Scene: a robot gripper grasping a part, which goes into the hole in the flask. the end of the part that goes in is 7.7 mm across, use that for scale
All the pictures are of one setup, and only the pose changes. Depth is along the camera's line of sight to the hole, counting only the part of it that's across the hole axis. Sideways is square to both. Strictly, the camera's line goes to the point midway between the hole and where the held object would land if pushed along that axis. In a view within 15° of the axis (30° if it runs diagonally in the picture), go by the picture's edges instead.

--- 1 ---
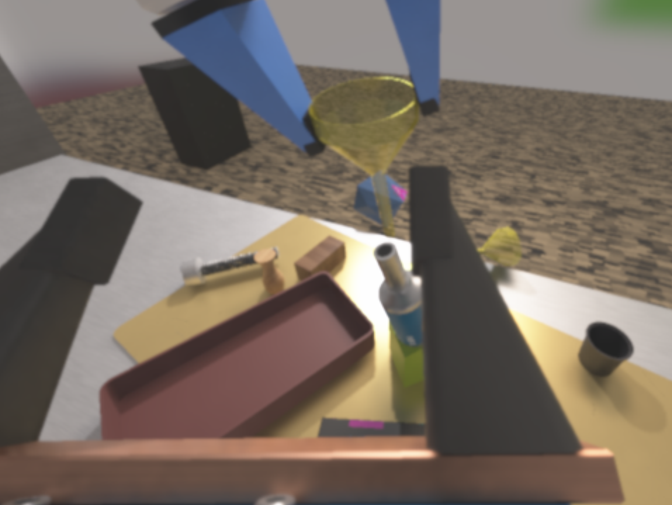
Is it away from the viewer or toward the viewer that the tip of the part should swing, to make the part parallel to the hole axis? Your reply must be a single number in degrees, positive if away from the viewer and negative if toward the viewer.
-5
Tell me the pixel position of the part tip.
[390, 235]
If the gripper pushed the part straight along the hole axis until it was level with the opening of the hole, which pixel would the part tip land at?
[394, 247]
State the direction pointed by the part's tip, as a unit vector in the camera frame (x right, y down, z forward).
[0.09, 0.71, 0.69]

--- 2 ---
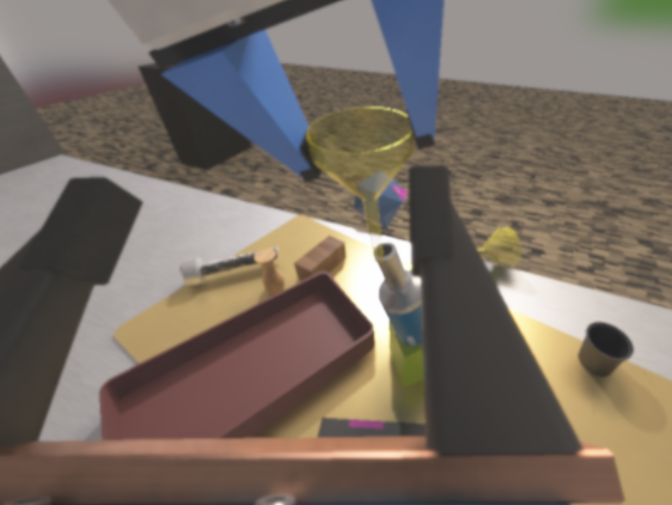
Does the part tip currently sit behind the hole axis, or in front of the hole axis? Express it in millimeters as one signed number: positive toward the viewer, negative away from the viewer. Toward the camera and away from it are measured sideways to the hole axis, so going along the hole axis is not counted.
+7.4
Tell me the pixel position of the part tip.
[378, 260]
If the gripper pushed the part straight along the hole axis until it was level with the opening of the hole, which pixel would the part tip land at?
[379, 261]
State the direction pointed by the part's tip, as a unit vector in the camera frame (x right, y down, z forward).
[0.03, 0.76, 0.65]

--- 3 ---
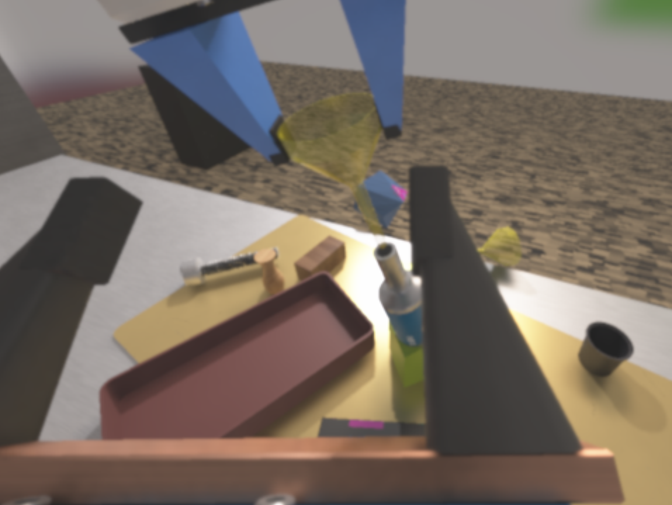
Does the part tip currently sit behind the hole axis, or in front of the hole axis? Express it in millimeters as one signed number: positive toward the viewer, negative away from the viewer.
0.0
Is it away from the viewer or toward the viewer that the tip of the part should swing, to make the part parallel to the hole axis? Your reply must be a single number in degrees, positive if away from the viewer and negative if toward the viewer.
0
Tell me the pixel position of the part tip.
[382, 244]
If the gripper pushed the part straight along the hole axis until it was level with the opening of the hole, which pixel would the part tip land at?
[384, 250]
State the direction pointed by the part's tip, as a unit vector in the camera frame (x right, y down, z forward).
[0.23, 0.72, 0.65]

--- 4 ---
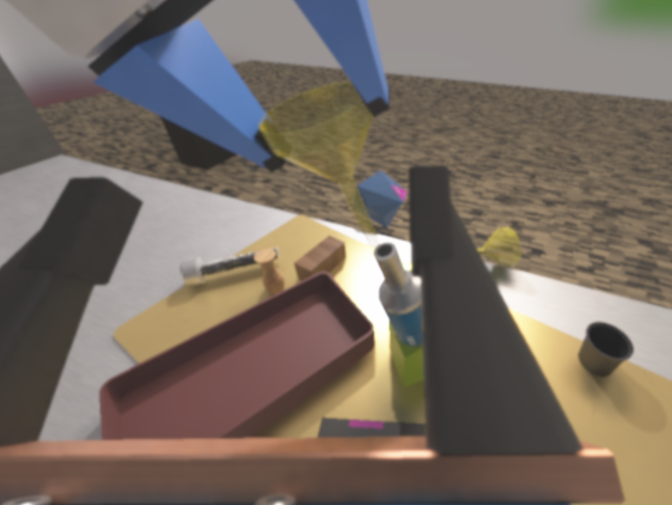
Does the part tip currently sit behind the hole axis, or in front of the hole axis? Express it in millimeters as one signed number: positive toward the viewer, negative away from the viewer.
+5.8
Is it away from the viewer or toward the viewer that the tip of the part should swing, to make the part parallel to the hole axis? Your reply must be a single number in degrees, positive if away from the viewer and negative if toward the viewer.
0
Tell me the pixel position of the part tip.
[374, 244]
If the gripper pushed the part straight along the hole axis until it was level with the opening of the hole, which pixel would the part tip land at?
[380, 259]
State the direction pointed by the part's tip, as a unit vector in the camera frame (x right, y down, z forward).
[0.23, 0.72, 0.65]

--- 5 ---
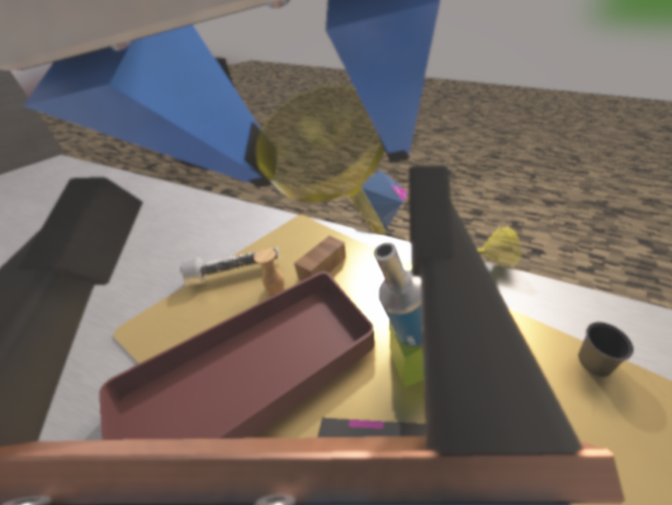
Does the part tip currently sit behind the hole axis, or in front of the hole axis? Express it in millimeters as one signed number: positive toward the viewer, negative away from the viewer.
+2.5
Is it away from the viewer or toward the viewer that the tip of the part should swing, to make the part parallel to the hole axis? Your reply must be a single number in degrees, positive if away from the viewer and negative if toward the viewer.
-20
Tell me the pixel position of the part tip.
[380, 231]
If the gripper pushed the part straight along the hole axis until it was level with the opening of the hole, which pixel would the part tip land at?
[388, 251]
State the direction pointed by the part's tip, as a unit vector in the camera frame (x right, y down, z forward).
[0.19, 0.45, 0.87]

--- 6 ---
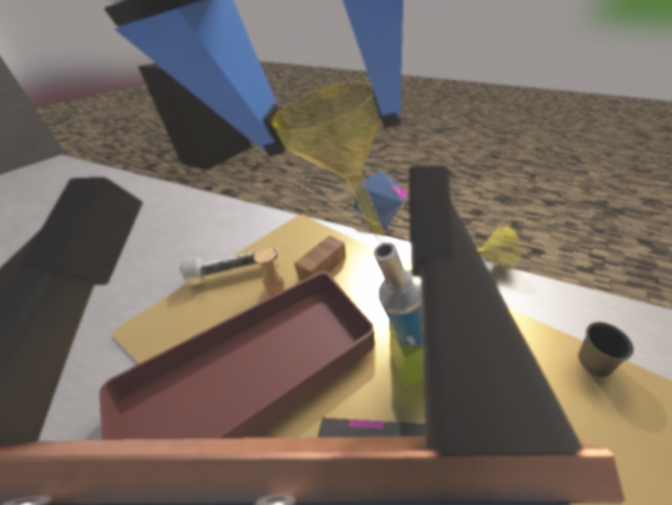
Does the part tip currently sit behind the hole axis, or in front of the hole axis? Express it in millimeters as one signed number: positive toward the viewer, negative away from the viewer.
+1.4
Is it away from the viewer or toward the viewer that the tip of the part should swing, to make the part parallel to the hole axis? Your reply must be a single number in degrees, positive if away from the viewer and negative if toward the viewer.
0
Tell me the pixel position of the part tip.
[380, 239]
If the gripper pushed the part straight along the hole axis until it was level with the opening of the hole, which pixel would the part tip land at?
[385, 251]
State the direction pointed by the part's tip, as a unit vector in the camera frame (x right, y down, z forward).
[0.23, 0.72, 0.65]

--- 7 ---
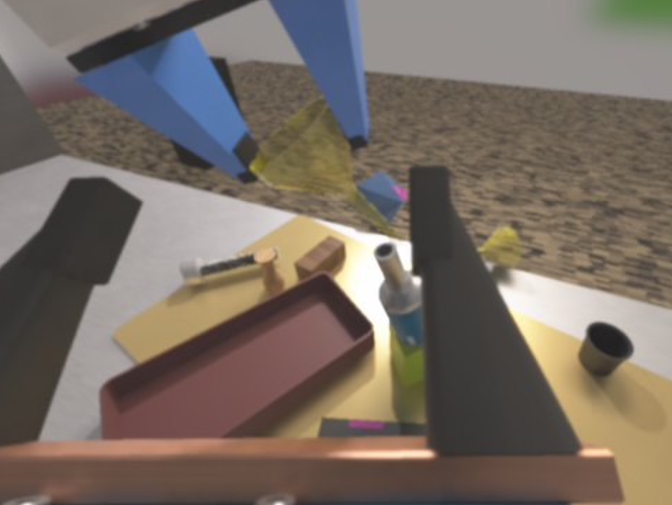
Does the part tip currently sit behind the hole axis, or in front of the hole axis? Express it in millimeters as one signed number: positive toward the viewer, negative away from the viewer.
+10.1
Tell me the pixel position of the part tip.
[400, 243]
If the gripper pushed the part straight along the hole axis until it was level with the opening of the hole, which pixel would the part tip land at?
[404, 254]
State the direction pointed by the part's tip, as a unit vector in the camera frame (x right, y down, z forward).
[0.55, 0.61, 0.57]

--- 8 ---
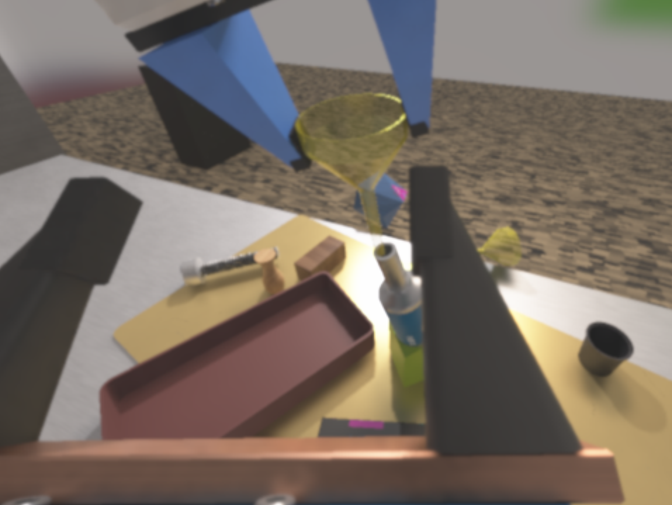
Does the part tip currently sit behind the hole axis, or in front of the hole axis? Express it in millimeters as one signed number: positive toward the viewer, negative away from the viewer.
+8.3
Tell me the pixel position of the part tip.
[379, 253]
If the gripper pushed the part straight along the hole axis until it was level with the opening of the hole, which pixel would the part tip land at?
[383, 261]
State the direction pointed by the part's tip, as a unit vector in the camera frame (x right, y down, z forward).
[0.08, 0.75, 0.66]
